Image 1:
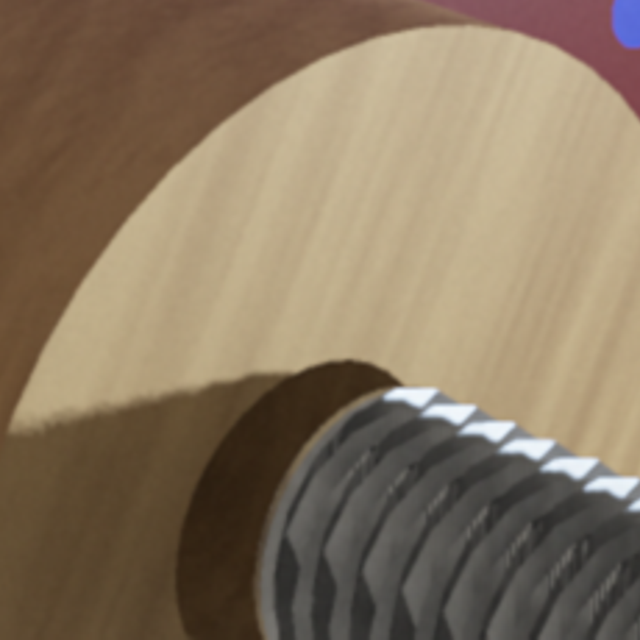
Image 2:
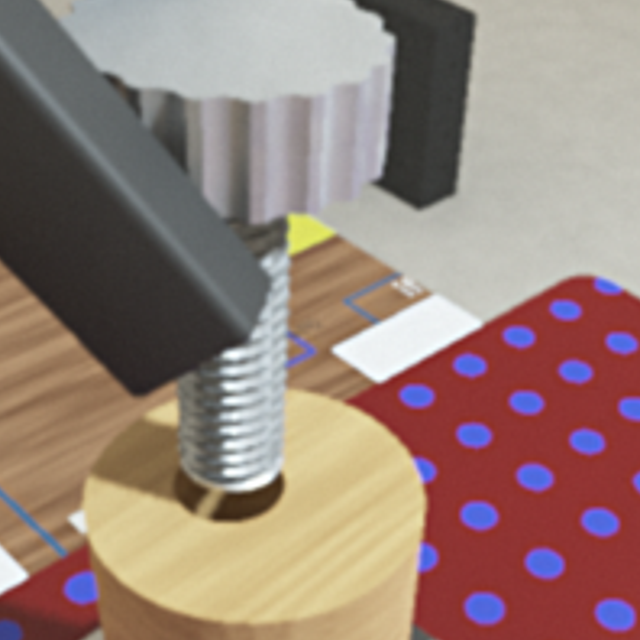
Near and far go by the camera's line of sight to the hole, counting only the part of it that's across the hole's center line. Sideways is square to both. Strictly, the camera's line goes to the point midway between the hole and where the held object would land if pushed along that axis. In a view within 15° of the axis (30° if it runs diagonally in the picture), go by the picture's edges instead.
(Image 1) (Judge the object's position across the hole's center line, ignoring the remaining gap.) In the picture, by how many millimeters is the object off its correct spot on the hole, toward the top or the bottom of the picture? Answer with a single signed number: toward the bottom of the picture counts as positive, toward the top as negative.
-0.9 mm

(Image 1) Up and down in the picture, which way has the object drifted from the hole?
Up

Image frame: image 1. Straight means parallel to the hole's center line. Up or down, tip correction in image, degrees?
Up 2°
